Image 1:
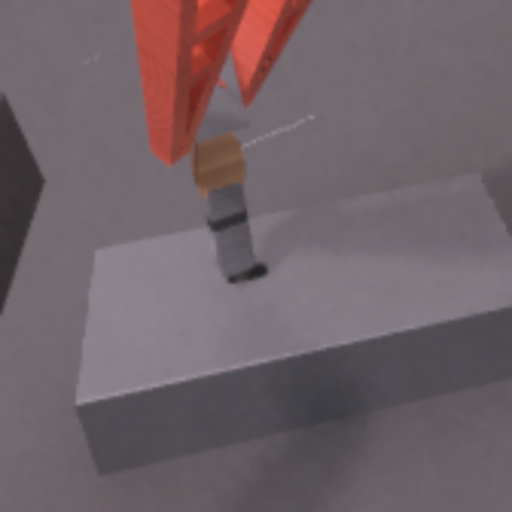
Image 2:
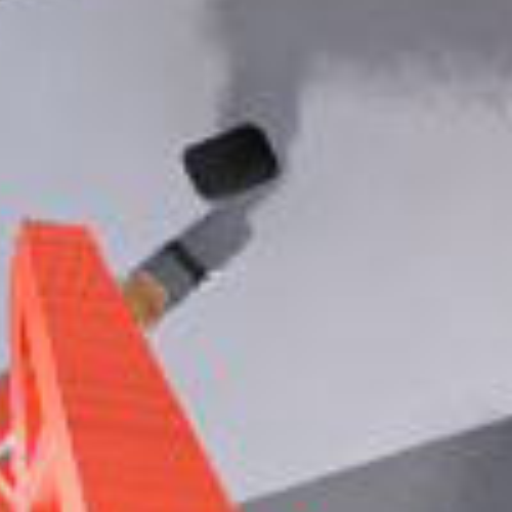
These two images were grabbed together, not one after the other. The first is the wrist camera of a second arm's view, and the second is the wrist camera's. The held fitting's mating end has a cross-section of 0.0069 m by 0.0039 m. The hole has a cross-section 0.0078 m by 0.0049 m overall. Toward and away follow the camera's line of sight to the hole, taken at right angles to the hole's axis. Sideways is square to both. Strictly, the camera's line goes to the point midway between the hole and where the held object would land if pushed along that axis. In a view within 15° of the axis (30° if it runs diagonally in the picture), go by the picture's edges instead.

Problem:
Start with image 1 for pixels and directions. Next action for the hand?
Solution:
Tilt the held fitting's back end 3 deg left, pivoting on its tip. Turn it 19 deg clockwise, as seen from its back end. Move the held fitting 1.8 mm right and 4.3 mm away from the camera. Then push it straight in.

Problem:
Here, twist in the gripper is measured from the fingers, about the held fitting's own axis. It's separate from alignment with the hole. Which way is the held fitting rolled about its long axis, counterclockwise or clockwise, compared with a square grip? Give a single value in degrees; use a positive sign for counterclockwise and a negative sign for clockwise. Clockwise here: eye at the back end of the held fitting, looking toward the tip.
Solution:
-26
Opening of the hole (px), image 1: [247, 273]
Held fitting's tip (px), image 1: [236, 267]
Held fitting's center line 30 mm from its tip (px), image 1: [211, 126]
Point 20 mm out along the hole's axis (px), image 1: [227, 185]
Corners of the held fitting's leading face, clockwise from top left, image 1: [214, 269], [249, 256], [257, 266], [222, 279]
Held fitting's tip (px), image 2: [214, 241]
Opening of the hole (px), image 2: [230, 163]
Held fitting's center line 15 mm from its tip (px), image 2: [136, 304]
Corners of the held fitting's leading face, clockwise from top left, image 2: [168, 248], [226, 194], [261, 233], [203, 286]
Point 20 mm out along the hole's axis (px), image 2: [118, 247]
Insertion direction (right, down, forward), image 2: [0.46, -0.30, 0.83]
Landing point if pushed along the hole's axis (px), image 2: [240, 220]
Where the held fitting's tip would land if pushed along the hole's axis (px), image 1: [240, 288]
